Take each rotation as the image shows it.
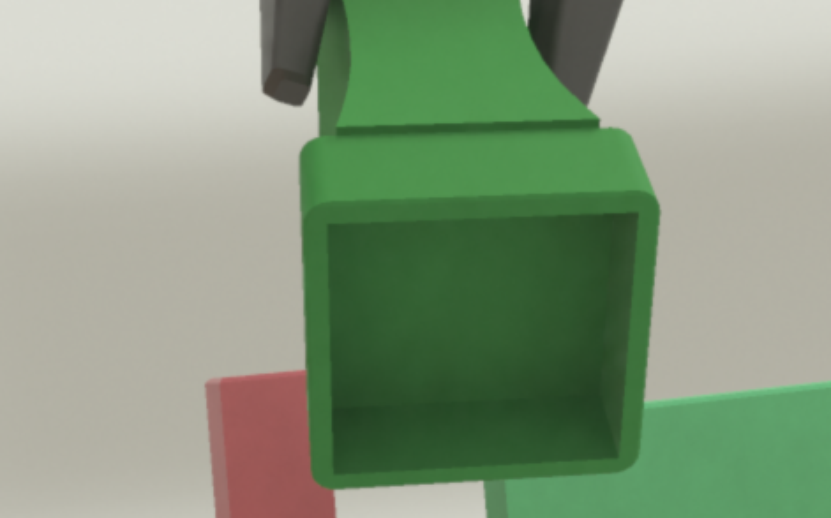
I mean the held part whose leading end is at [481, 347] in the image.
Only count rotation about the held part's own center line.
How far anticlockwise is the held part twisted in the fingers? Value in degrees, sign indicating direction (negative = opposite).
18.5

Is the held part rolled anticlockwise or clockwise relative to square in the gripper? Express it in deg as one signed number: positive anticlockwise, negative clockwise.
18.5
